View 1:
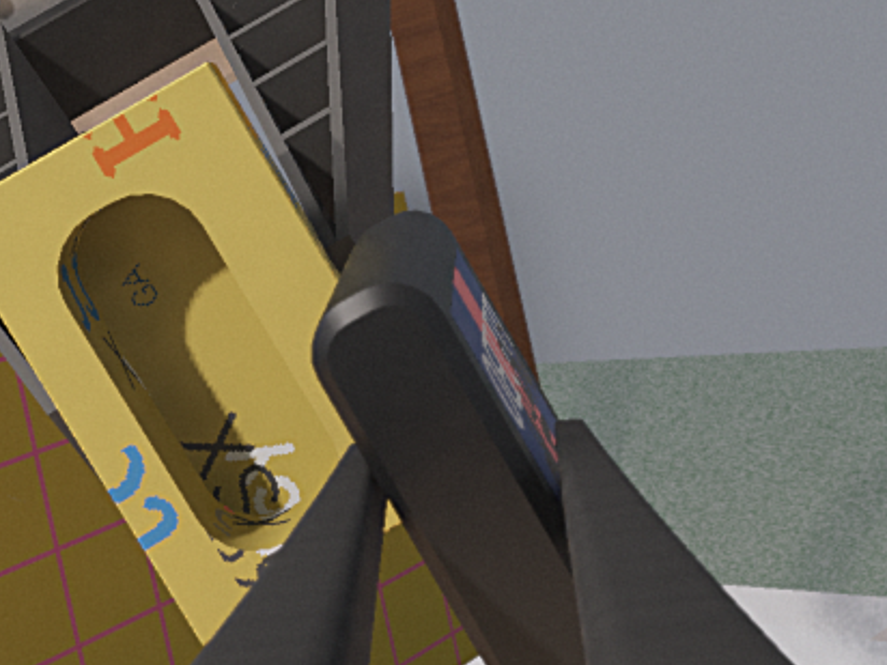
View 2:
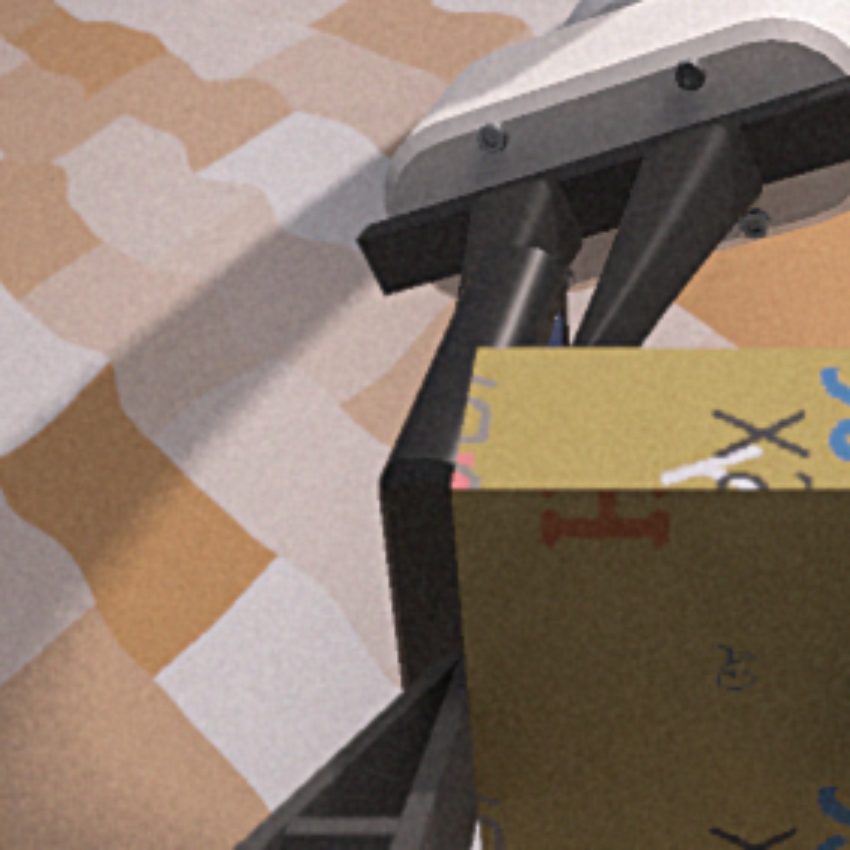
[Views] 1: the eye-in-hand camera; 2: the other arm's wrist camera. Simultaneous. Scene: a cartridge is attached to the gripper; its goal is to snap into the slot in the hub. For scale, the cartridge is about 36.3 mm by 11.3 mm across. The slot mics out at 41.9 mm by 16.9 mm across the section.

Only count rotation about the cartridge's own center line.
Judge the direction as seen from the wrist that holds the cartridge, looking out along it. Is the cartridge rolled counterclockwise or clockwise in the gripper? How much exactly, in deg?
Counterclockwise, 23°
